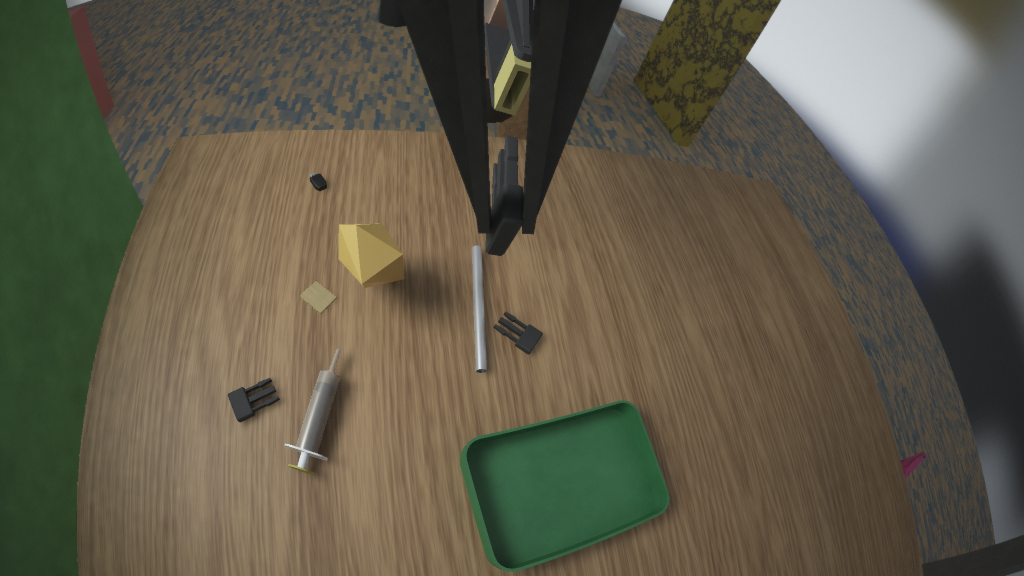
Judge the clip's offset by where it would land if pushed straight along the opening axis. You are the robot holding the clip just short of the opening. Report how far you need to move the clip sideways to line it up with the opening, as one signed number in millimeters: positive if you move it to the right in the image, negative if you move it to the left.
+6.3 mm
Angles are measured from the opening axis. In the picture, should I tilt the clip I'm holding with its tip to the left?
Yes
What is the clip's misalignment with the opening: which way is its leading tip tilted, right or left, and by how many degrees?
Right, 3 degrees
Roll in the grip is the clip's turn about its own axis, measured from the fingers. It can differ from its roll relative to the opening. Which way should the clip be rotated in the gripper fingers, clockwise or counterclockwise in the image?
Counterclockwise
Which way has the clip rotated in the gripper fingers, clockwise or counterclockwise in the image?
Clockwise
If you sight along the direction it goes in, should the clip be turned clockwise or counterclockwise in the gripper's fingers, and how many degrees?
Counterclockwise, 16 degrees
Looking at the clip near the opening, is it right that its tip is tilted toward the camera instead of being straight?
Yes
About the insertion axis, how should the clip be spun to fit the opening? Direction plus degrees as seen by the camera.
CW 4°
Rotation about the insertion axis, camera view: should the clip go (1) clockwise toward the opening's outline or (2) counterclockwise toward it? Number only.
1
